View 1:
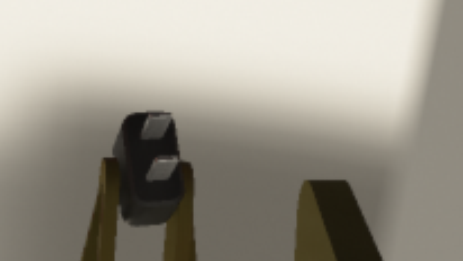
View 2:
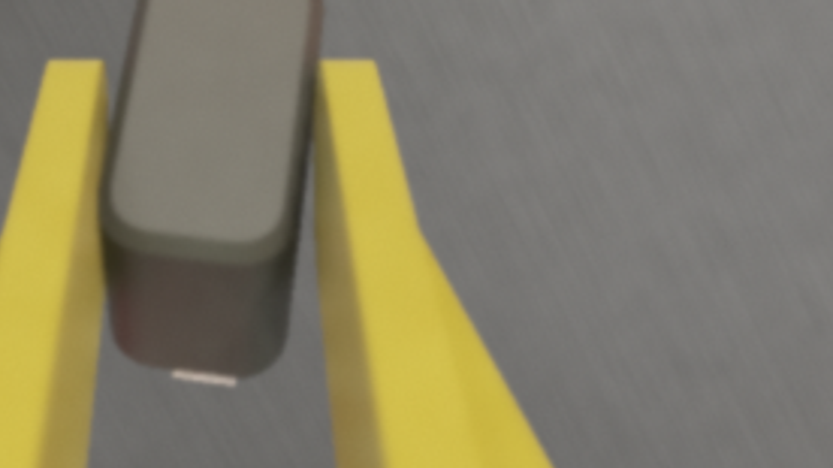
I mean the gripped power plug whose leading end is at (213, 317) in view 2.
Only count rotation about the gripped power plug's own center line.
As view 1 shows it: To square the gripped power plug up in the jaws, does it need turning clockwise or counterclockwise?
clockwise
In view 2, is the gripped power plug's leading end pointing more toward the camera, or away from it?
away
